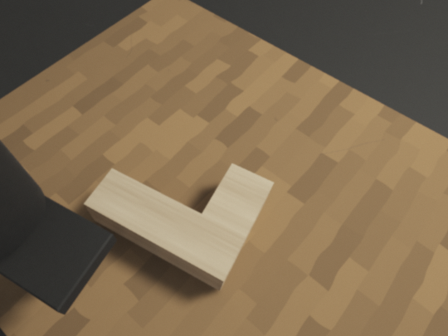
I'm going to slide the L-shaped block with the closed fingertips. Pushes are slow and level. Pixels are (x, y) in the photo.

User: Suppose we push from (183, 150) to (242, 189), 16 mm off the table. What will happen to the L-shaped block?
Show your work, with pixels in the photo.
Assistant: In the photo, it goes mostly right.
The center of mass is at (186, 221).
The push's line passes above the center of mass.
Pushing right, above the center of mass, turns it clockwise.
Answer: It slides, and turns clockwise by about 25° (seen from above).
